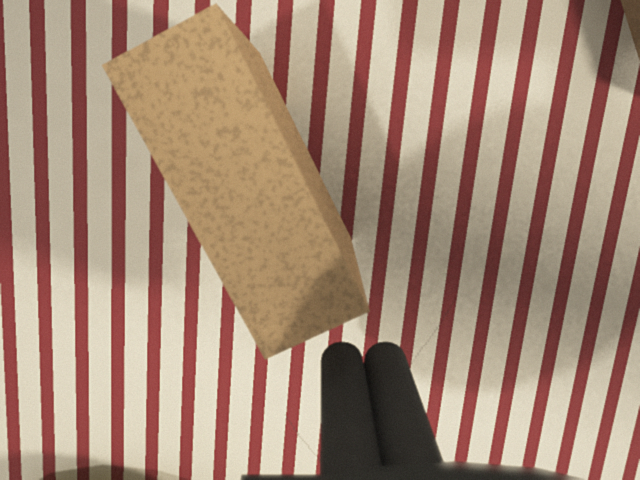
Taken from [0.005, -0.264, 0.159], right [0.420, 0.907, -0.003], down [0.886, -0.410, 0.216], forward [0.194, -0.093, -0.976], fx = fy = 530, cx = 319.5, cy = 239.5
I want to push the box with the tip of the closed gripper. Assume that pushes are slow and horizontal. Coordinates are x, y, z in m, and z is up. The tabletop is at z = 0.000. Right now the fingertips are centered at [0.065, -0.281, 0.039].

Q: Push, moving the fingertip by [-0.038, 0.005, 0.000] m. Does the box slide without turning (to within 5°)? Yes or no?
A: No

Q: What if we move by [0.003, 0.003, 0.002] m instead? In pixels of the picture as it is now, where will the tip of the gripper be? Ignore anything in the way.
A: [380, 390]

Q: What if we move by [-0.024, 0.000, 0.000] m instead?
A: [322, 296]

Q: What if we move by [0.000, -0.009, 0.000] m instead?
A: [330, 393]
